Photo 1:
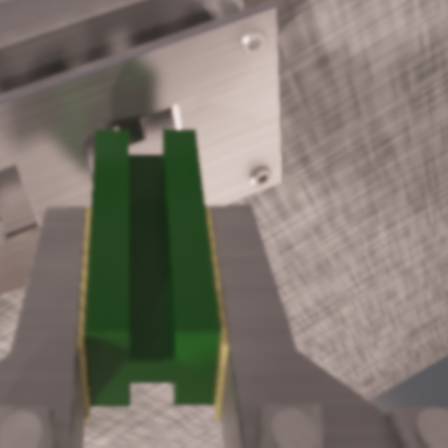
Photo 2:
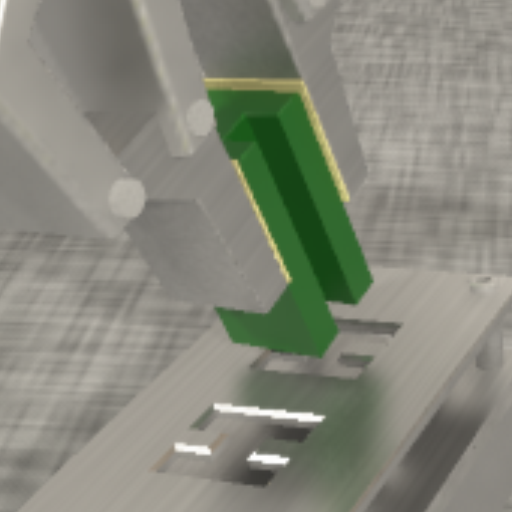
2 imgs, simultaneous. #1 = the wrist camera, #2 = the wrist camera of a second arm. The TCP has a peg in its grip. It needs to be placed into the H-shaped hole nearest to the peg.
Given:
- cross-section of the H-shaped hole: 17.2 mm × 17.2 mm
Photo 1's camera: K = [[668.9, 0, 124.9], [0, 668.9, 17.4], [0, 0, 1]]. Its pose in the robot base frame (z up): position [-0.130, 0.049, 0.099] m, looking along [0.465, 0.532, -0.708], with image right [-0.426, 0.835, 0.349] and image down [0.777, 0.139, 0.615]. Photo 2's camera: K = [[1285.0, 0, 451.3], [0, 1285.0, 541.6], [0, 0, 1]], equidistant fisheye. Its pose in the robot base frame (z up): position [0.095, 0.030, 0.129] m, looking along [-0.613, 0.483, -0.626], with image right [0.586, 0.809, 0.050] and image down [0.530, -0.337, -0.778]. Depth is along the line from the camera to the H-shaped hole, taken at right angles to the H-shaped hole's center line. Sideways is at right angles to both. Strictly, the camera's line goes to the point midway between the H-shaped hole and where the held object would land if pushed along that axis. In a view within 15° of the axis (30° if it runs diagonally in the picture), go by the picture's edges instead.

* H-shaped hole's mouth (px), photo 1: [137, 158]
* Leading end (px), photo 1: [145, 164]
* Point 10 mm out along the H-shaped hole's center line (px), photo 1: [157, 197]
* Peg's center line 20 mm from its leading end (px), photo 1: [148, 261]
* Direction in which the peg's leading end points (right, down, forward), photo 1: [0.00, -0.54, 0.84]
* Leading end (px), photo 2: [303, 312]
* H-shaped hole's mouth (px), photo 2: [326, 345]
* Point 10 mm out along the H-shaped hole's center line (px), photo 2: [318, 287]
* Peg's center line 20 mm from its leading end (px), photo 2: [259, 216]
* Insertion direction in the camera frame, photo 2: [0.08, 0.81, 0.59]
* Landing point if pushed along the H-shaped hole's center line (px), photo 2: [308, 342]
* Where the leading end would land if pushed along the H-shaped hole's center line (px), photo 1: [135, 144]

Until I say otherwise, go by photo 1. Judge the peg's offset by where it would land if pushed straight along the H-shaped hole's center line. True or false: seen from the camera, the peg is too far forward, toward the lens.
True

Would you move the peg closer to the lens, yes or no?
No

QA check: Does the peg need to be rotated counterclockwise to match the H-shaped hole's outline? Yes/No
Yes
